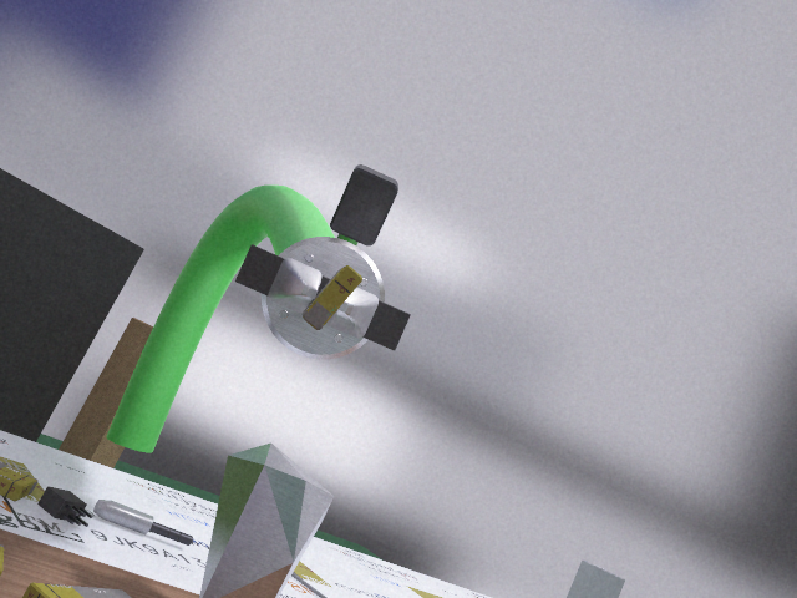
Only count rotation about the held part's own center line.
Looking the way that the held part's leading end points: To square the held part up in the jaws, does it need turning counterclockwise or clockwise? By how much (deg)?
Clockwise, 16.7°
